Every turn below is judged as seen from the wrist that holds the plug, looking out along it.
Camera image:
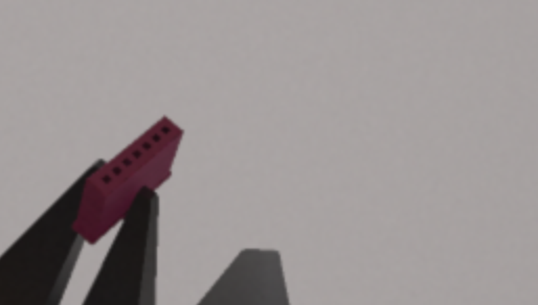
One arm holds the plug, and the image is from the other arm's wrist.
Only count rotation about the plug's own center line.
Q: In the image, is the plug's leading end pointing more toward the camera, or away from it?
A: Toward
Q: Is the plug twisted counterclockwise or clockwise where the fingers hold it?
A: Counterclockwise
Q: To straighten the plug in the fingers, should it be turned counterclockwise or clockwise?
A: Clockwise
